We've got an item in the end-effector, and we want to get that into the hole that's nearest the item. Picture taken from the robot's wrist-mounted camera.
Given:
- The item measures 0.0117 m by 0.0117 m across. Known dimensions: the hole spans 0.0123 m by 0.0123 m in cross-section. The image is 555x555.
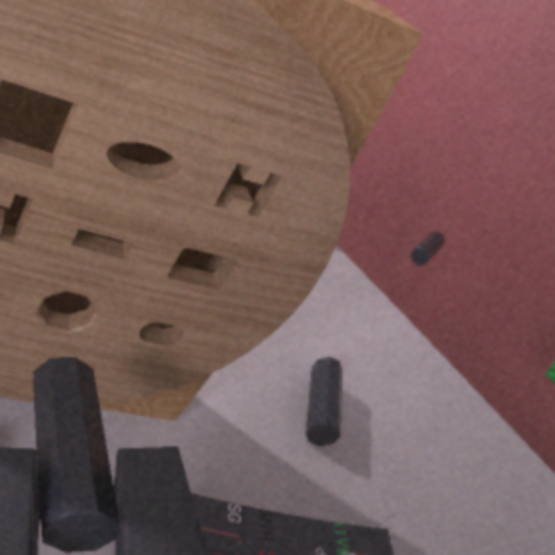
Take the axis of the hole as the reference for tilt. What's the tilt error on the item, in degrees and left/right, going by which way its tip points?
4° left
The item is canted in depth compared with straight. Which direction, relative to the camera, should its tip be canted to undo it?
Toward the camera
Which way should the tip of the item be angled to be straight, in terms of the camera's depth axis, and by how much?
Toward the camera, 9°
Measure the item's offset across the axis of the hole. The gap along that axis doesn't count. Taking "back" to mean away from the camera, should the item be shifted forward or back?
back
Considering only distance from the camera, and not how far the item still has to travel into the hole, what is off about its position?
It is too close to the camera
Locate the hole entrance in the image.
(67, 313)
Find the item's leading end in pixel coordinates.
(63, 377)
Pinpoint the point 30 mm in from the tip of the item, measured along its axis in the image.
(76, 495)
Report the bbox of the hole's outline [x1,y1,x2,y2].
[39, 293, 94, 331]
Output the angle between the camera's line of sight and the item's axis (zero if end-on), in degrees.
43°
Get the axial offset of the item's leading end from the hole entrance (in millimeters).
24 mm
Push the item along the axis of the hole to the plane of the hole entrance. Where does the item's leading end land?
(64, 294)
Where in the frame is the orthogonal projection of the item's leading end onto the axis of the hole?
(66, 395)
